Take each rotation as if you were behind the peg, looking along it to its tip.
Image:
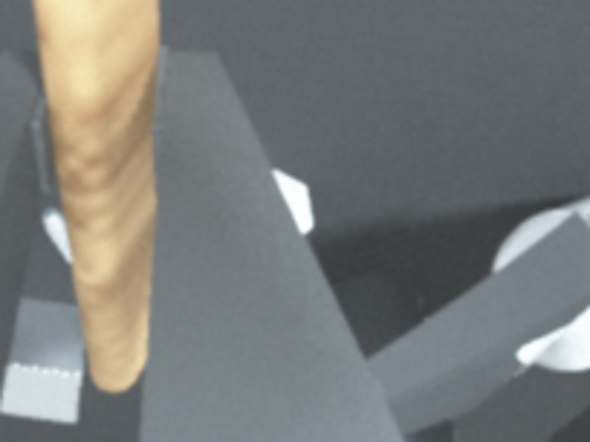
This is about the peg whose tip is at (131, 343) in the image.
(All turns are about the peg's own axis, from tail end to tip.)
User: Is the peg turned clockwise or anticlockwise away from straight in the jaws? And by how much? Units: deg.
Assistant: 23.1 degrees clockwise
